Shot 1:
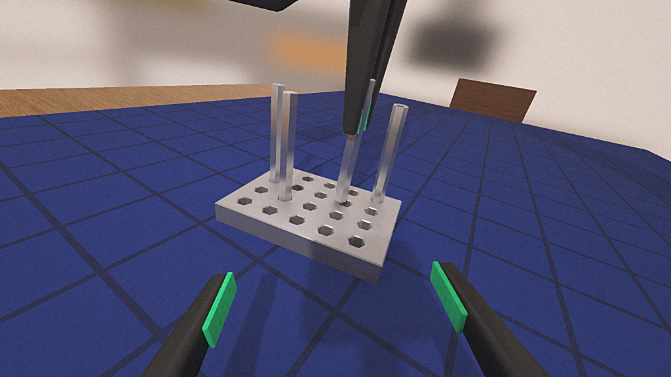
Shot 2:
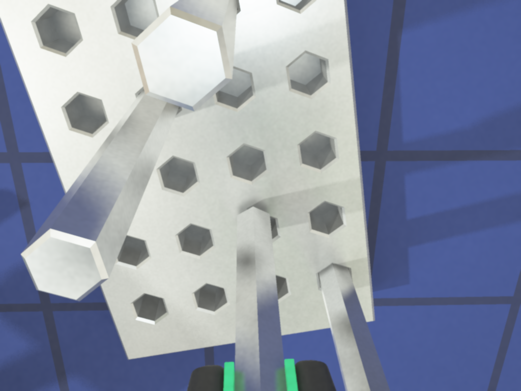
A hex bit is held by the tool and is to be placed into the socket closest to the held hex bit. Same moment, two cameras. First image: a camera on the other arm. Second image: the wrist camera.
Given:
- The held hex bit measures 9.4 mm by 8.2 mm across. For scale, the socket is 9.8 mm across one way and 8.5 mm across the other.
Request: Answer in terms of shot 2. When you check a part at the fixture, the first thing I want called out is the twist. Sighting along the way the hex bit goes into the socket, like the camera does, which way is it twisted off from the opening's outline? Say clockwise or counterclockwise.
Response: clockwise
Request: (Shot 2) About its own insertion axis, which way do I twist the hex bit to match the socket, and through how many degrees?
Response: Counterclockwise, through 8 degrees.
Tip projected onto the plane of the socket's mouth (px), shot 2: [253, 218]
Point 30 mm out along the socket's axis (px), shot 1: [352, 163]
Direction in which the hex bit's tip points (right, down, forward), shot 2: [-0.03, -0.48, 0.88]
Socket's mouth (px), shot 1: [345, 202]
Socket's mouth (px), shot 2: [260, 230]
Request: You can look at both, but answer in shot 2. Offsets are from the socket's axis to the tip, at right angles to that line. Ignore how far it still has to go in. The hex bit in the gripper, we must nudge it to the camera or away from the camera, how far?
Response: Away from the camera, 3.8 mm.
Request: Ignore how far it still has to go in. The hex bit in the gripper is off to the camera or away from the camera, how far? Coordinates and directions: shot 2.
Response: To the camera, 3.8 mm.
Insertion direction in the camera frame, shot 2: [-0.04, -0.43, 0.90]
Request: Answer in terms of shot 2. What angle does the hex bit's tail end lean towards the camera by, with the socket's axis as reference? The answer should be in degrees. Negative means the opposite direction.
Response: -3
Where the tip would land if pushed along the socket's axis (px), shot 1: [339, 201]
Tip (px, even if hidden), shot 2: [253, 221]
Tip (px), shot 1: [339, 199]
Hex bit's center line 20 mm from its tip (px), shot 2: [255, 268]
